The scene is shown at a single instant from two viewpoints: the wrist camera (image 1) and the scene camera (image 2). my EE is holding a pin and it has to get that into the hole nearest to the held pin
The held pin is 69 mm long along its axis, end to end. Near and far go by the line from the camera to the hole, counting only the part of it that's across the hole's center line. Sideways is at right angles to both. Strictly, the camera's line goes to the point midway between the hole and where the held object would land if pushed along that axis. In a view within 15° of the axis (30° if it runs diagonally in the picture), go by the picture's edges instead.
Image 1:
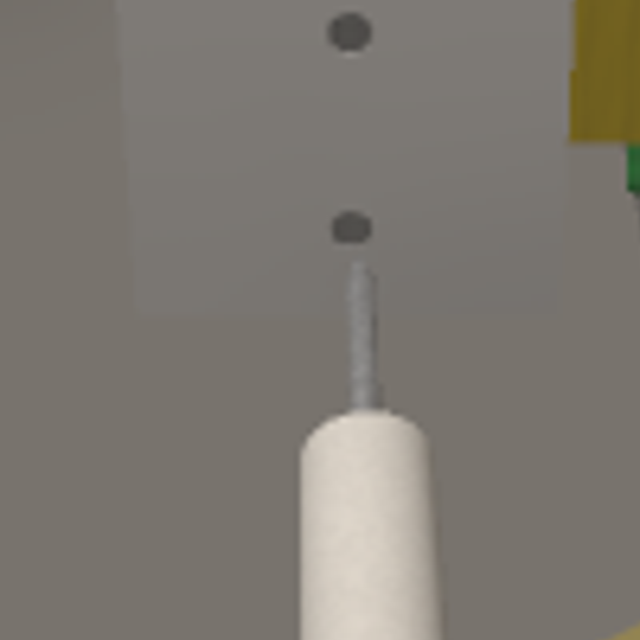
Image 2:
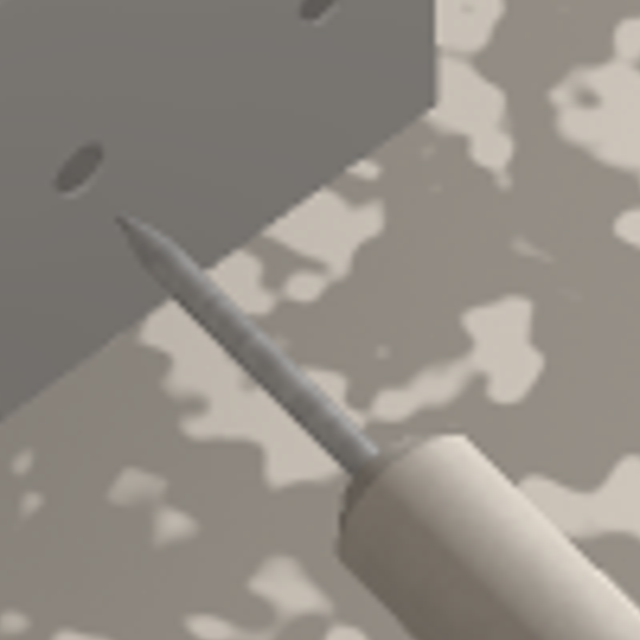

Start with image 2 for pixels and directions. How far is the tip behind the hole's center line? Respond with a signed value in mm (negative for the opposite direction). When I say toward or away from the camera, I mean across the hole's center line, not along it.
1
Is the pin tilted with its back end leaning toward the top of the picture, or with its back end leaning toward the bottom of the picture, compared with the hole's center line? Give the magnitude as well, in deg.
down, 2°
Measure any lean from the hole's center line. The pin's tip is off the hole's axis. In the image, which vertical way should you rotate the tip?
Down
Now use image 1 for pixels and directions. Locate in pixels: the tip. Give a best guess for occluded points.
[359, 256]
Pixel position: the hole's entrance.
[351, 231]
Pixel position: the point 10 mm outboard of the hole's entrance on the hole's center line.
[349, 307]
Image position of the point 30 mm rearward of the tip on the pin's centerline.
[369, 528]
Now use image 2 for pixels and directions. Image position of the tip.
[117, 214]
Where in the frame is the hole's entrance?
[81, 170]
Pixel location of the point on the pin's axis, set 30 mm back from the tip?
[482, 580]
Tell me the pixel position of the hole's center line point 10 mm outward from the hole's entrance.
[201, 281]
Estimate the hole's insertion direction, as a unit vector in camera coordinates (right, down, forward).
[-0.69, -0.60, 0.40]
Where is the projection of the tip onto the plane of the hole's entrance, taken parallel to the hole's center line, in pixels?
[80, 179]
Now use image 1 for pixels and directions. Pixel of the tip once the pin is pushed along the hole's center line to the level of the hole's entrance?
[359, 233]
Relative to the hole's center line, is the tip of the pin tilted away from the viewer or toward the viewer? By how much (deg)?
toward, 1°
